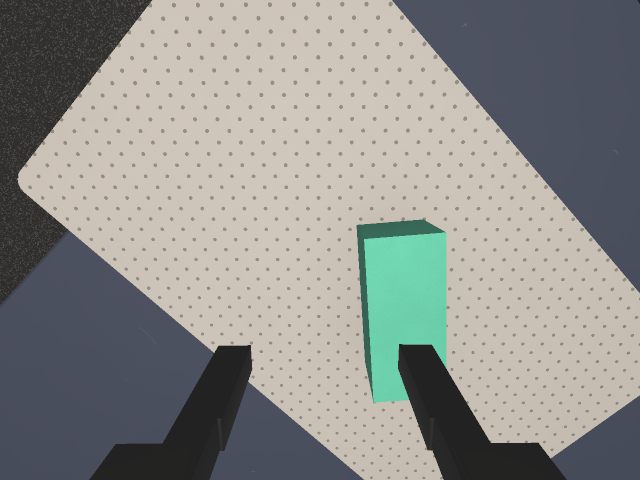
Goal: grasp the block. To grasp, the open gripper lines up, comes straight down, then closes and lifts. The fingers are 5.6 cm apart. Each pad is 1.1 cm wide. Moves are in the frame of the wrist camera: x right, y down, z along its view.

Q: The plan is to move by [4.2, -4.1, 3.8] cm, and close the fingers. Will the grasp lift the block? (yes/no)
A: yes

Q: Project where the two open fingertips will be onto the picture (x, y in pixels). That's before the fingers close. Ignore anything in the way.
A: [352, 247] and [465, 246]
